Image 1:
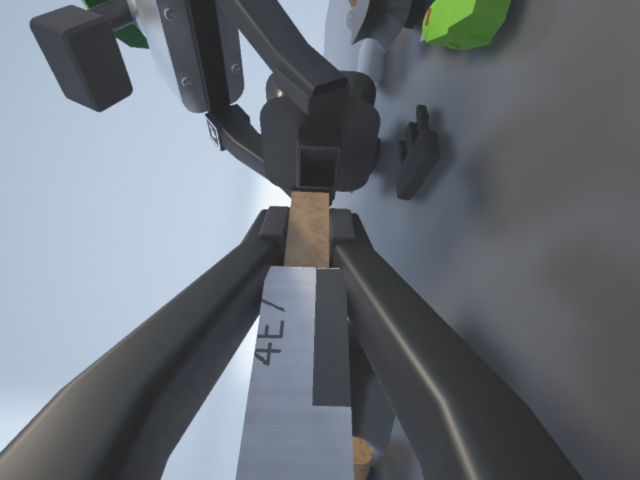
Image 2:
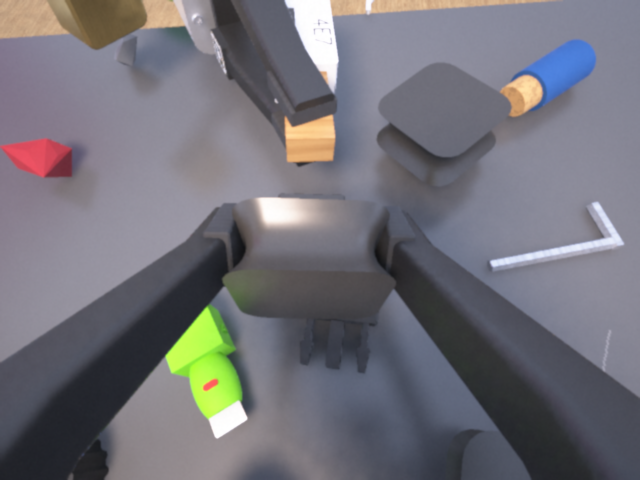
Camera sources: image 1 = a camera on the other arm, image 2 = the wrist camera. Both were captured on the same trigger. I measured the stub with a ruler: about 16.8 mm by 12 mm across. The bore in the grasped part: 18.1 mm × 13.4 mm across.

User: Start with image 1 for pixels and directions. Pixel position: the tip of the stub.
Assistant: (309, 211)
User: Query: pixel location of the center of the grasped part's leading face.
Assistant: (317, 169)
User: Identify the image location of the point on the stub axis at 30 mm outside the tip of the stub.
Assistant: (312, 159)
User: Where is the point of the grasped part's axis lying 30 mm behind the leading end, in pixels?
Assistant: (319, 122)
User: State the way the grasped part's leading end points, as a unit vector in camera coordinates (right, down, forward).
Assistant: [-0.02, 0.79, -0.61]
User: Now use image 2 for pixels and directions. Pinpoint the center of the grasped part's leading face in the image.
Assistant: (311, 207)
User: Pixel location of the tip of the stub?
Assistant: (310, 150)
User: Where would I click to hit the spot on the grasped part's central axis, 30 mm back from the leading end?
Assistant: (309, 294)
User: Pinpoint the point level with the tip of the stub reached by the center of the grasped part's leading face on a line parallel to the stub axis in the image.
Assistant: (307, 154)
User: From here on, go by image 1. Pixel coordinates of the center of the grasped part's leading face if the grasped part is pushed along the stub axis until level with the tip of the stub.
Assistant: (316, 209)
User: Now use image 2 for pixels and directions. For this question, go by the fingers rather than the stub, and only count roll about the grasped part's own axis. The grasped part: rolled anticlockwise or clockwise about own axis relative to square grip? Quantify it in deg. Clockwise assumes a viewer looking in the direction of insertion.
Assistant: Clockwise, 1°
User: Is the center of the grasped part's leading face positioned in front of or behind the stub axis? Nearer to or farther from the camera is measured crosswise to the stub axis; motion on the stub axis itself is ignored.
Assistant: Behind
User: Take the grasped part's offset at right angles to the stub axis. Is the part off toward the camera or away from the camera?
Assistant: away from the camera
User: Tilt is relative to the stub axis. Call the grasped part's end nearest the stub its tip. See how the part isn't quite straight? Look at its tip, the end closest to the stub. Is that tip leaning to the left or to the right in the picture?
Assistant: Right
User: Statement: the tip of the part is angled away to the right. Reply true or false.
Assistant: true
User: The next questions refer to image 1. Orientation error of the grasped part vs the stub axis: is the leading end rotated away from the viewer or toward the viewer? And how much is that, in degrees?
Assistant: Away, 5°
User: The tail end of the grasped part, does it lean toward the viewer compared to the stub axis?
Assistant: Yes
